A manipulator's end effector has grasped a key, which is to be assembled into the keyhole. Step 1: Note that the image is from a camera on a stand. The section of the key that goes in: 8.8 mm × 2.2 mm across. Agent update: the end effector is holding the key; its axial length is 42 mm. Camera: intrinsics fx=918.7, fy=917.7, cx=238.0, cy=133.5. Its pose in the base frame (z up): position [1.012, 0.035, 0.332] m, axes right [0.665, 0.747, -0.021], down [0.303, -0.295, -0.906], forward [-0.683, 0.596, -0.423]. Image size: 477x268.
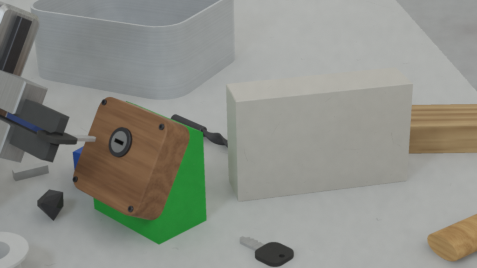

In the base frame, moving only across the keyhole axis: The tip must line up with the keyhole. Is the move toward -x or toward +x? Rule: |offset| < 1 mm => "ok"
+x

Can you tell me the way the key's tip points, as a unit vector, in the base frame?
[-0.05, 0.94, -0.35]

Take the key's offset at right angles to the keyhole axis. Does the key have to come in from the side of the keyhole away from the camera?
Yes

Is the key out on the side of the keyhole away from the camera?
Yes

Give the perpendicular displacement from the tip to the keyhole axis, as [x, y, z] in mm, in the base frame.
[3.9, 1.7, 2.4]
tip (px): (94,138)
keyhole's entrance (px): (118,141)
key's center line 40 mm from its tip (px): (44,136)
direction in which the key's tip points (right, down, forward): [0.67, 0.03, 0.74]
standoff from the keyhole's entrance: 18 mm
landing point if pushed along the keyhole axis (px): (113,143)
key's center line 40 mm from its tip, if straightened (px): (48,125)
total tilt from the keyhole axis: 11 deg
